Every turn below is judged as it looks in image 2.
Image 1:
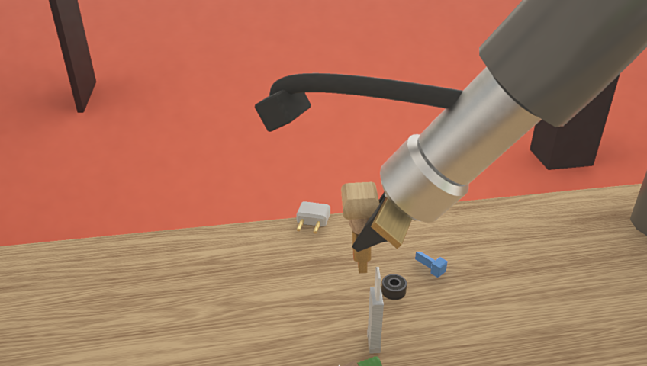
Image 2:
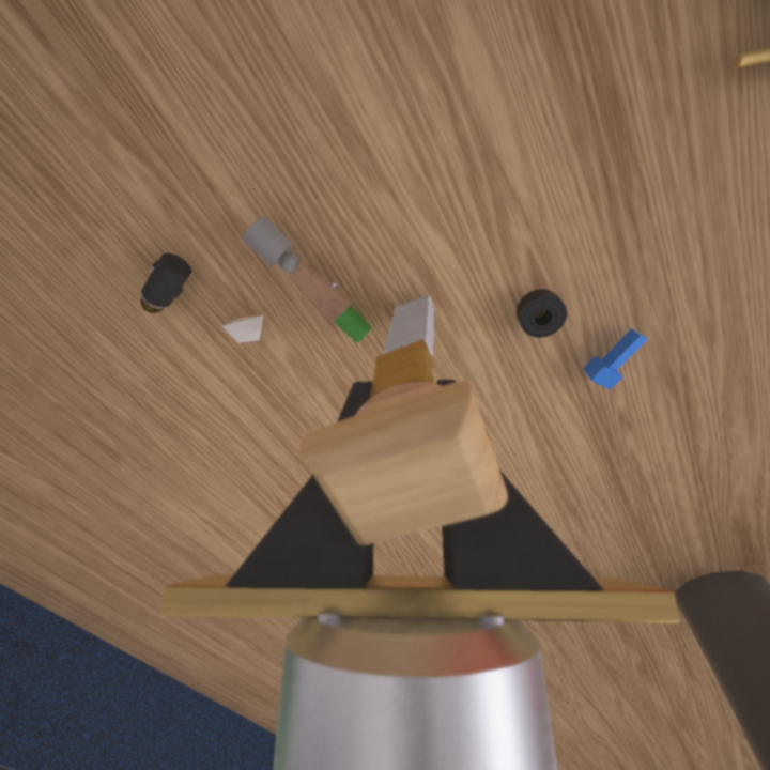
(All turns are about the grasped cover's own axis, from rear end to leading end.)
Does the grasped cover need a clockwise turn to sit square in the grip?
Yes
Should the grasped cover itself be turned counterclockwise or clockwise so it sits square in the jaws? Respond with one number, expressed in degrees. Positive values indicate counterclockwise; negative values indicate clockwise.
-20.0
